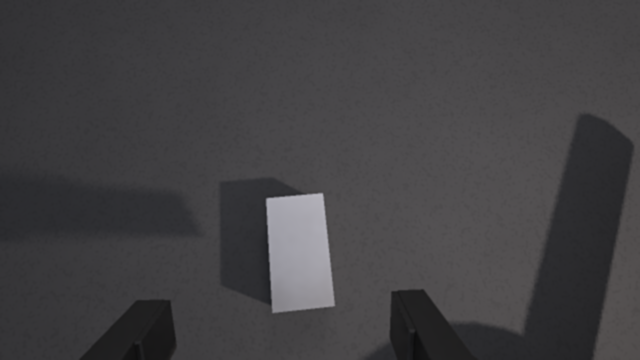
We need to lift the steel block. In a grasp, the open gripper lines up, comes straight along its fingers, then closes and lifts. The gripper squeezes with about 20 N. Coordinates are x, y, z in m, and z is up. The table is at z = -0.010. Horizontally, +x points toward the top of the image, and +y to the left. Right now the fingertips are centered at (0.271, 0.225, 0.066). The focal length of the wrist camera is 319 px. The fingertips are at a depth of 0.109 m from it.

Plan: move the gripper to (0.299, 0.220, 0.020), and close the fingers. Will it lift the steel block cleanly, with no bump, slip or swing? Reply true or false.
false

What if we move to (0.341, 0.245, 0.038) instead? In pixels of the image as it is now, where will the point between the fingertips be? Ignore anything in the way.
(251, 156)

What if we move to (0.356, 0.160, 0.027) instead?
(415, 137)

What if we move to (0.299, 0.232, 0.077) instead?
(262, 231)

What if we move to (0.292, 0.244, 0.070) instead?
(229, 256)

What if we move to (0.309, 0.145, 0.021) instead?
(449, 226)

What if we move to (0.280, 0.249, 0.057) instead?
(223, 289)
